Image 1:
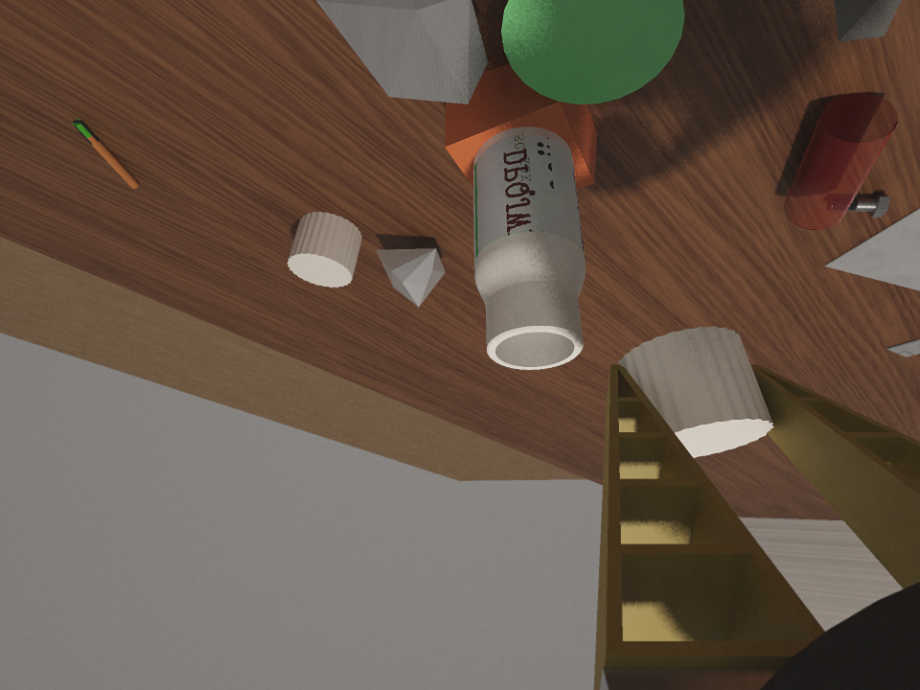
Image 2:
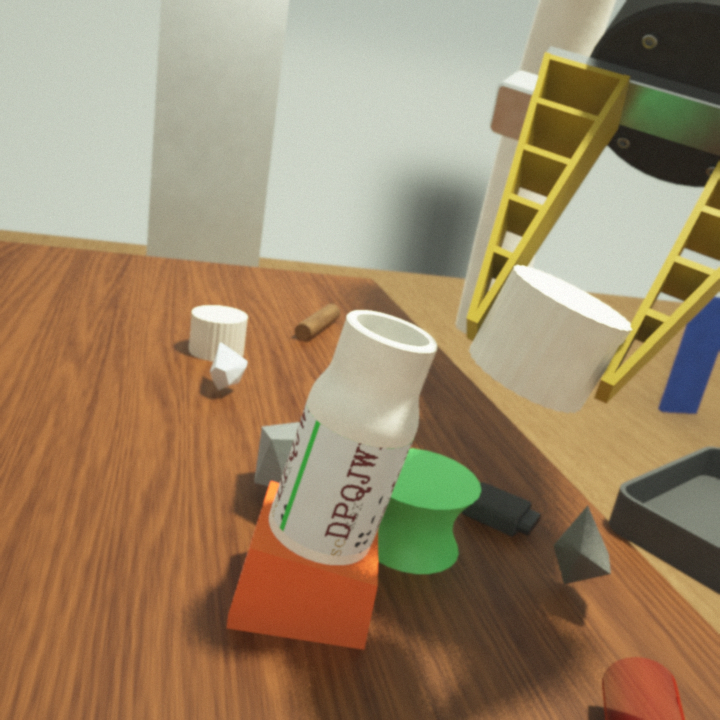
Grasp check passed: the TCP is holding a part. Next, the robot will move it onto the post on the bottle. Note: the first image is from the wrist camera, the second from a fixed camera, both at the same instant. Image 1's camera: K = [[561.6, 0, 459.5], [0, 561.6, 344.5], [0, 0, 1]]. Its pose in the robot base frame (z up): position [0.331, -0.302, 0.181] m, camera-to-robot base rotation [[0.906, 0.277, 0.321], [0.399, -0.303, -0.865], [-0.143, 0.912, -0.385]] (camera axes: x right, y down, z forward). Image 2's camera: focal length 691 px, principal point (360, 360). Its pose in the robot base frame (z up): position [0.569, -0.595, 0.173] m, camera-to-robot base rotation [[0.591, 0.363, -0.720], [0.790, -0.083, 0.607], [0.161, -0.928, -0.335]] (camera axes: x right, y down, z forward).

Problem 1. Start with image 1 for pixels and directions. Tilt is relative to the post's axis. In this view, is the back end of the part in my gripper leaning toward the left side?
No

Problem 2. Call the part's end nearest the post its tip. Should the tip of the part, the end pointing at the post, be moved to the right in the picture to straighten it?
Yes

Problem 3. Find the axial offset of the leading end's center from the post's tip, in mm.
3.6 mm

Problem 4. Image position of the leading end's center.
(676, 355)

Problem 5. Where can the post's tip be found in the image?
(534, 350)

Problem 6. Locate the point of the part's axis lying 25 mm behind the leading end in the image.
(701, 431)

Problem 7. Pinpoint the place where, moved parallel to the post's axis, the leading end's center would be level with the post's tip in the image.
(674, 345)

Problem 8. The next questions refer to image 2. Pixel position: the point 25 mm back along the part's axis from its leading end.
(567, 305)

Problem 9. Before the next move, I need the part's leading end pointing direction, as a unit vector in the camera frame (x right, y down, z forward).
[-0.41, 0.84, 0.36]

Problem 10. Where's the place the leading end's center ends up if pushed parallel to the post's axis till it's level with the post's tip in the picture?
(519, 387)

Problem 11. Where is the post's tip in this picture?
(393, 329)

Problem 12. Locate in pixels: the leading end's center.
(524, 376)

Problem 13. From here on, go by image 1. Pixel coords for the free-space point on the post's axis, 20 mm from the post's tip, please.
(538, 408)

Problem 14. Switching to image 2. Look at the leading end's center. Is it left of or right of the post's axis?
Right

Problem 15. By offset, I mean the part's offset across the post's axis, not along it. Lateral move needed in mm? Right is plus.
-43.4 mm
